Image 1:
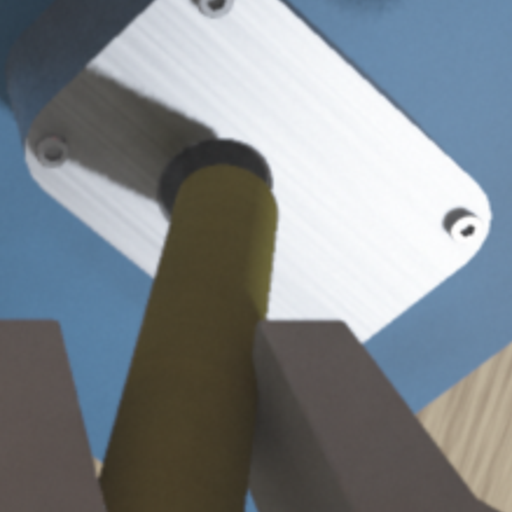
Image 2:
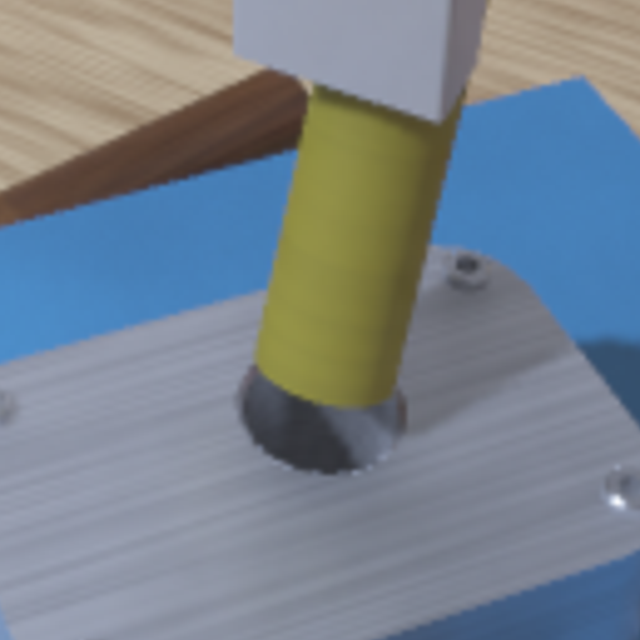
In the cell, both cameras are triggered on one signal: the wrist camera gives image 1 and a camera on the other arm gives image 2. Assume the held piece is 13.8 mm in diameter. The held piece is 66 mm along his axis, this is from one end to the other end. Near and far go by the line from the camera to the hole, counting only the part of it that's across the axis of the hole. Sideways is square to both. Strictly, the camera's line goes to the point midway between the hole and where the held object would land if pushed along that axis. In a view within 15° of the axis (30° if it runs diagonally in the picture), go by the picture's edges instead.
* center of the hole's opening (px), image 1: [214, 188]
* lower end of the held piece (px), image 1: [226, 209]
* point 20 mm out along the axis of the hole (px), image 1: [259, 271]
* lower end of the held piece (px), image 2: [324, 369]
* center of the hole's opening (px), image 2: [321, 406]
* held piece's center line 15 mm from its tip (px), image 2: [356, 228]
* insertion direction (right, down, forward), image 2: [0.02, 0.82, 0.57]
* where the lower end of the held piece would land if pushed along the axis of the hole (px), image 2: [320, 407]
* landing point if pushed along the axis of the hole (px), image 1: [215, 188]
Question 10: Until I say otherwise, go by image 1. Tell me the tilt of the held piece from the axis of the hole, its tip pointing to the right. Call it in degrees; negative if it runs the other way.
19
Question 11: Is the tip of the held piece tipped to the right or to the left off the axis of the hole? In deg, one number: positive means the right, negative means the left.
19
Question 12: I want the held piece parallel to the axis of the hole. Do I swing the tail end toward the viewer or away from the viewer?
away
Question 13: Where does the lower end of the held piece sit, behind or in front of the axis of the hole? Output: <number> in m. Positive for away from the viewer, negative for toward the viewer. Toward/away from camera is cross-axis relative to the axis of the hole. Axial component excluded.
0.0001
